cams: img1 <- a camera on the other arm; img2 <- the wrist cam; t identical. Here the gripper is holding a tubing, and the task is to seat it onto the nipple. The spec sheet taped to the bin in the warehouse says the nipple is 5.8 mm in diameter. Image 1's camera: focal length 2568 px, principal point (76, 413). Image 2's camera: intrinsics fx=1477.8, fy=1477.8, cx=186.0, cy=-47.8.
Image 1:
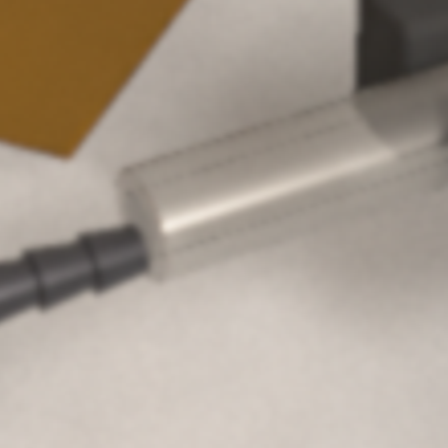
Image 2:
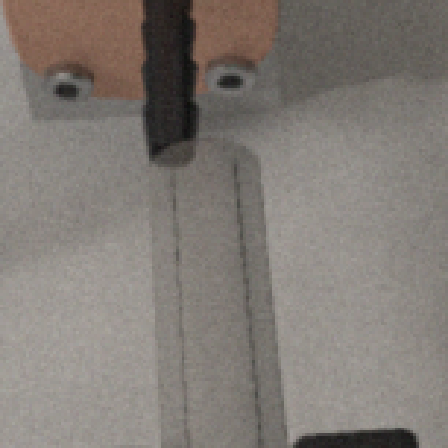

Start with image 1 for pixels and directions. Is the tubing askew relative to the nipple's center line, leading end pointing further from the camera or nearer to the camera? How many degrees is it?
1° nearer
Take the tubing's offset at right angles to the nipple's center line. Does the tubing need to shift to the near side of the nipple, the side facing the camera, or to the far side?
near
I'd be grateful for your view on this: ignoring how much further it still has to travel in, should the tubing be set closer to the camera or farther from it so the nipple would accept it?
closer
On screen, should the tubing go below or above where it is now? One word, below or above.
below
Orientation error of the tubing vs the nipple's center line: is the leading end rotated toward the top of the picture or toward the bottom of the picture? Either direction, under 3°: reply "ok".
ok
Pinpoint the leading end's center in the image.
(139, 226)
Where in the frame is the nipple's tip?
(139, 248)
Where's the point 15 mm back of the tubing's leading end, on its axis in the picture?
(292, 176)
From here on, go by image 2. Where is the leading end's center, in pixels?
(203, 166)
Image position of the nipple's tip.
(172, 155)
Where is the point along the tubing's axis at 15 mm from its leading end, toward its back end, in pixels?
(214, 313)
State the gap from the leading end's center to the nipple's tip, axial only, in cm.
0.1
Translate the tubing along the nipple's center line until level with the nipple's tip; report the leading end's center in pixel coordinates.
(203, 155)
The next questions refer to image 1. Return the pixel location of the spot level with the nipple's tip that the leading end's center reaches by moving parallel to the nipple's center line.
(126, 230)
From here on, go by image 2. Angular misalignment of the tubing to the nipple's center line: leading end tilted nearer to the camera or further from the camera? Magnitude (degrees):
0°
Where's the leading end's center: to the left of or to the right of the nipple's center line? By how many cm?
0.3 cm right
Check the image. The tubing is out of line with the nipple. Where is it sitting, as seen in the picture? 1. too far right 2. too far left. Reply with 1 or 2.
1
